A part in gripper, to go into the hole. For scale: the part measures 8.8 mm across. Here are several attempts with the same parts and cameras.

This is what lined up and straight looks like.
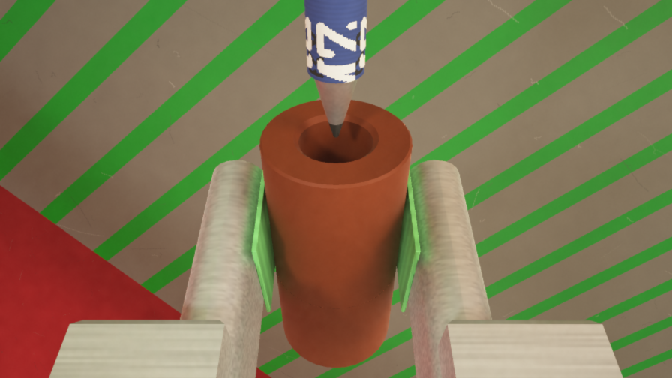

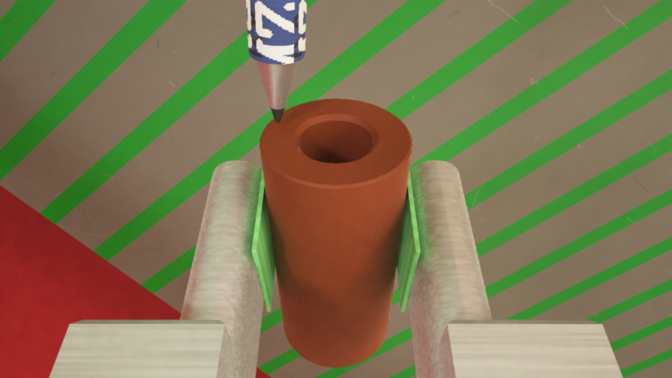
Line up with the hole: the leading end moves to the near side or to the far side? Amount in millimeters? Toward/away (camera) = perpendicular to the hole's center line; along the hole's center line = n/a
near side, 3 mm
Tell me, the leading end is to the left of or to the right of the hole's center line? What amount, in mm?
left, 10 mm
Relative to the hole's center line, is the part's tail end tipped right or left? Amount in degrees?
right, 4°
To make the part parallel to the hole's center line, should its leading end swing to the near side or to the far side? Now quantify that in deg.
far side, 3°

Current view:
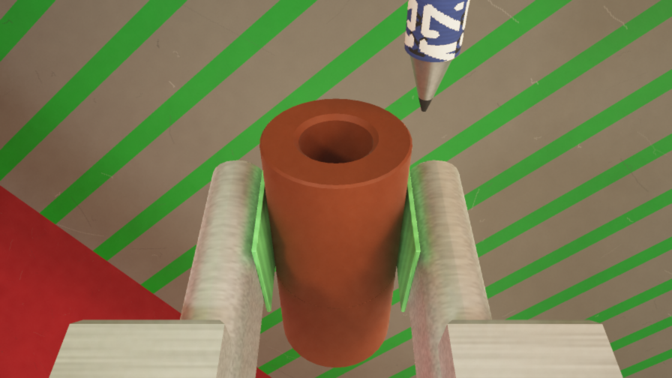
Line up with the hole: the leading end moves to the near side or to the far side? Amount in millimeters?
near side, 7 mm
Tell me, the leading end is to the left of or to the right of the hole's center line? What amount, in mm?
right, 15 mm
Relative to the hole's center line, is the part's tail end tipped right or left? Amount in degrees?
left, 1°
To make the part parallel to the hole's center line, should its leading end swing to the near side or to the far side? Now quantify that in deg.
near side, 6°

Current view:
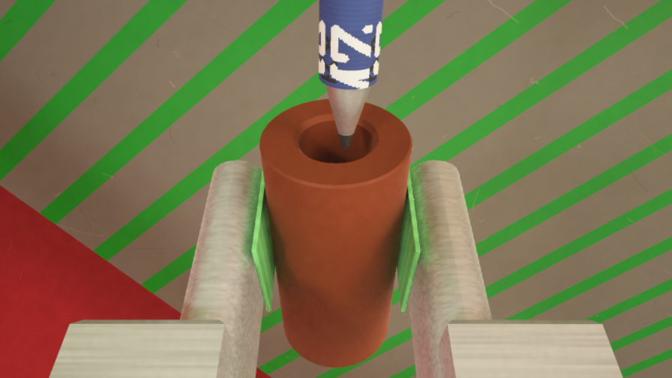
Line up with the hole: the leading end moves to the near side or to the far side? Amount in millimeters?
far side, 4 mm
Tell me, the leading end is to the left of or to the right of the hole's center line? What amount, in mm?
right, 2 mm
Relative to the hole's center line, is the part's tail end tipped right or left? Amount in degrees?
right, 1°
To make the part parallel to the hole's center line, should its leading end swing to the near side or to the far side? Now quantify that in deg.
far side, 5°

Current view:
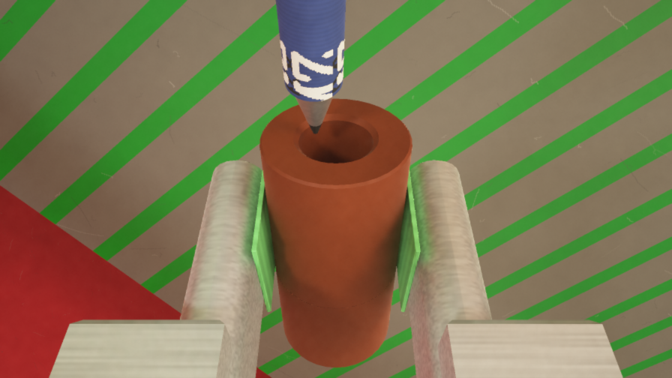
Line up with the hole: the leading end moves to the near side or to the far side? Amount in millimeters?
near side, 1 mm
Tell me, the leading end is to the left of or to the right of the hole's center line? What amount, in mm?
left, 4 mm
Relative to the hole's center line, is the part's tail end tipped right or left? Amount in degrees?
0°
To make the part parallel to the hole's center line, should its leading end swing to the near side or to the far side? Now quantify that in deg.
near side, 17°

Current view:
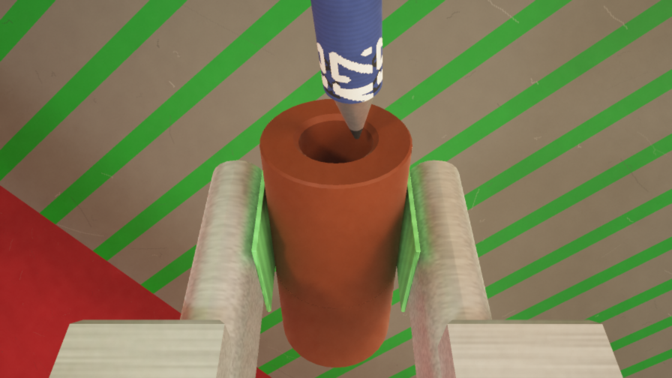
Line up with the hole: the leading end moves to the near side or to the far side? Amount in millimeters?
far side, 1 mm
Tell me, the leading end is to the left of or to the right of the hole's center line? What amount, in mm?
right, 4 mm
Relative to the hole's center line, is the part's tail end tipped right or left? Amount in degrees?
left, 5°
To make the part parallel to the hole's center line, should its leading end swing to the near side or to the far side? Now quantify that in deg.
near side, 14°

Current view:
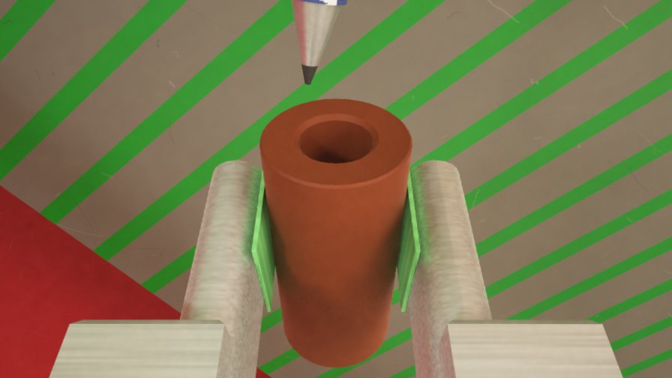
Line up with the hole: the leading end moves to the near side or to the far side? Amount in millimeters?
0 mm
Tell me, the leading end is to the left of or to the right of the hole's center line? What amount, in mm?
left, 4 mm
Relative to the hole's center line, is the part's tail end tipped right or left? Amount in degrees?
right, 8°
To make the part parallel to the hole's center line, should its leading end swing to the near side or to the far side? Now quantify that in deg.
far side, 13°
